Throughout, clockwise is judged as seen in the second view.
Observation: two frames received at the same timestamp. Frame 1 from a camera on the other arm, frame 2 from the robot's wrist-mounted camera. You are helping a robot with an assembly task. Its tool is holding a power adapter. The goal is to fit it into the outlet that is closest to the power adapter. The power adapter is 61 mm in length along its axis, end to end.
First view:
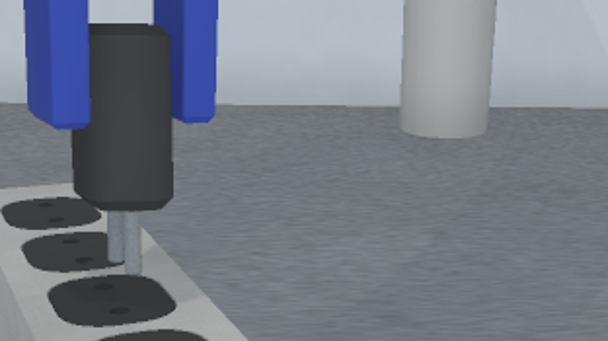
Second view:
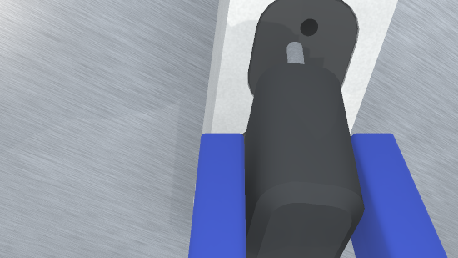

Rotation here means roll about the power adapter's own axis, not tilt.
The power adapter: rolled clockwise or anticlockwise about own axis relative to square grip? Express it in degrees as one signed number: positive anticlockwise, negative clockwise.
-9

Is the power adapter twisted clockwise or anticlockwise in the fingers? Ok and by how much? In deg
9° clockwise
